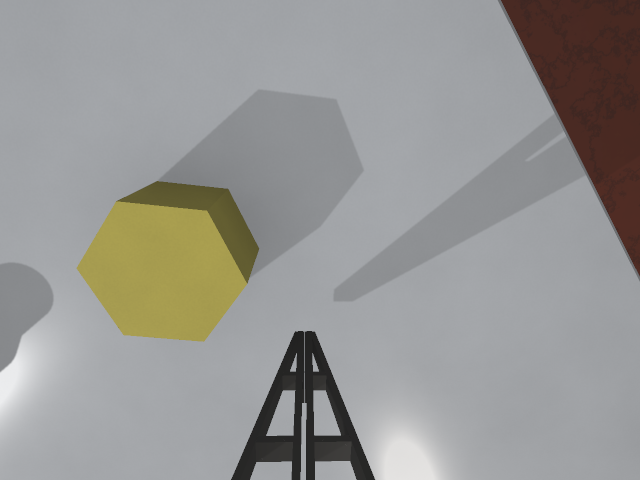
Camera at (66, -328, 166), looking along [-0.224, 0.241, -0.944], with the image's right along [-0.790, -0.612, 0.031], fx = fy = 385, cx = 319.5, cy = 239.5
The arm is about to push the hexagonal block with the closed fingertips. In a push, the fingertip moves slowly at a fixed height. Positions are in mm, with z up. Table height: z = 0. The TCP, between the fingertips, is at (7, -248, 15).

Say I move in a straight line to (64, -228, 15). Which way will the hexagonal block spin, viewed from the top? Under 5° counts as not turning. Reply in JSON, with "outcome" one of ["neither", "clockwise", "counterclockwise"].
{"outcome": "clockwise"}
